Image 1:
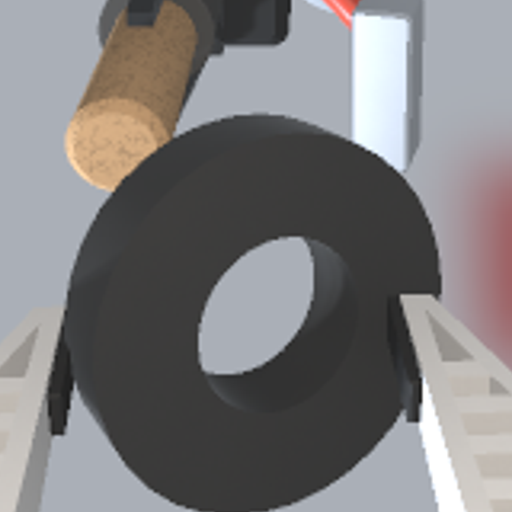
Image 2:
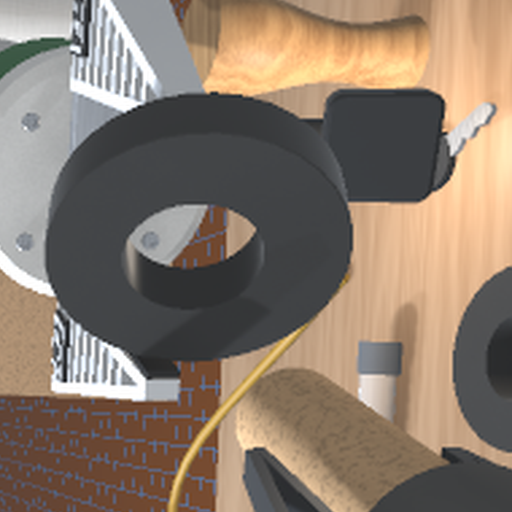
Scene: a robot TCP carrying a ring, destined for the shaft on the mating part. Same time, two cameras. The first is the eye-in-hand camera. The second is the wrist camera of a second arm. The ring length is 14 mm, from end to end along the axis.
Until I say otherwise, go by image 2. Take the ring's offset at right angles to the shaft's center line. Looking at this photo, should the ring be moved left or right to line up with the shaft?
It should be moved right.
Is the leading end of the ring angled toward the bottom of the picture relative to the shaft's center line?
Yes
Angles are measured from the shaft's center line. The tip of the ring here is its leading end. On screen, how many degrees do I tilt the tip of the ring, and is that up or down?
29°, up
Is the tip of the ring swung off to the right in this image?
No.
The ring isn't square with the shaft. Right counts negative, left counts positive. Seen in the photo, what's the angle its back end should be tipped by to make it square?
10°
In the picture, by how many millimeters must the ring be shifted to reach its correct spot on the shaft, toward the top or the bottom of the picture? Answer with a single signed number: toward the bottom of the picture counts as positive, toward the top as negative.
+24 mm
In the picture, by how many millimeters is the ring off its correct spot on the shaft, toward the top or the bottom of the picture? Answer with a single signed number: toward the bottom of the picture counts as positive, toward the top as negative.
-24 mm
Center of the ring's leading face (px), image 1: (241, 292)
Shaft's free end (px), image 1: (115, 151)
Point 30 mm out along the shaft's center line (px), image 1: (84, 242)
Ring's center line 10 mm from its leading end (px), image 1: (270, 316)
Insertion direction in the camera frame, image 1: [0.04, -0.34, 0.94]
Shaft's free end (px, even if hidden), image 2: (285, 415)
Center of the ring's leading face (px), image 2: (192, 259)
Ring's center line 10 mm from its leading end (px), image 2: (191, 228)
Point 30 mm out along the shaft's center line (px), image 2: (231, 369)
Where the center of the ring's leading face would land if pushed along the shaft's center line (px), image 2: (235, 286)
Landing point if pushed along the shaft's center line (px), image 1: (248, 206)
